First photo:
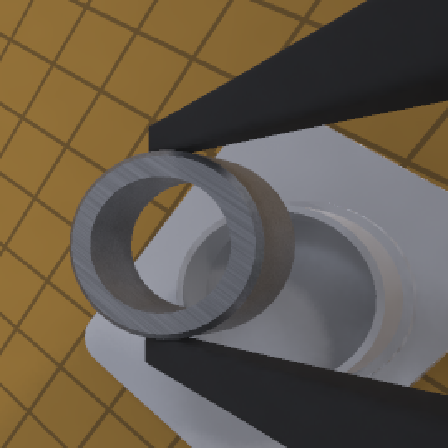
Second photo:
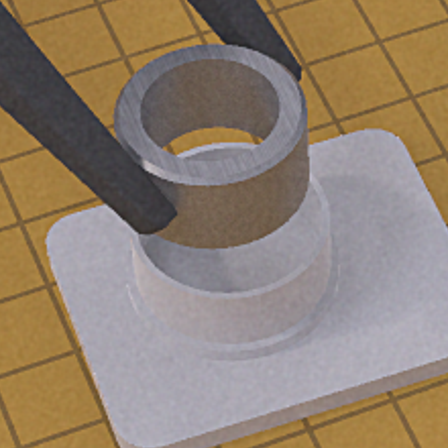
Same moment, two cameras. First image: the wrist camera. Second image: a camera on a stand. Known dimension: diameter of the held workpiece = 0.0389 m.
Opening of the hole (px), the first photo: [271, 296]
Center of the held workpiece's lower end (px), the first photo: [194, 245]
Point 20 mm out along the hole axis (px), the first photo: [240, 298]
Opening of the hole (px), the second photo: [229, 218]
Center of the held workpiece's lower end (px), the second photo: [215, 177]
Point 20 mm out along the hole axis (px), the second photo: [225, 159]
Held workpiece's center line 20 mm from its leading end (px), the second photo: [210, 110]
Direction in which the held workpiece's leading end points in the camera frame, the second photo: [0.02, 0.60, 0.80]
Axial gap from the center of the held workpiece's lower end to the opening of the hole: 29.7 mm
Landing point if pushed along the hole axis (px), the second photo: [222, 265]
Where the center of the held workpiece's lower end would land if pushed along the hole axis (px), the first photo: [243, 248]
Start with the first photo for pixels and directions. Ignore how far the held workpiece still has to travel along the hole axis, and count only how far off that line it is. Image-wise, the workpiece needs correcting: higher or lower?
Lower
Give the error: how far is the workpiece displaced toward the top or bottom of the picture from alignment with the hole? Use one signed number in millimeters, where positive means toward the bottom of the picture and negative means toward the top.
-11.7 mm
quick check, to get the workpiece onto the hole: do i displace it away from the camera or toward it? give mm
toward the camera, 6.0 mm
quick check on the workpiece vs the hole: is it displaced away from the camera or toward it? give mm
away from the camera, 6.0 mm
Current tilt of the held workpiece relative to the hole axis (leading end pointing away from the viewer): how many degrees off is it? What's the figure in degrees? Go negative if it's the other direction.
1
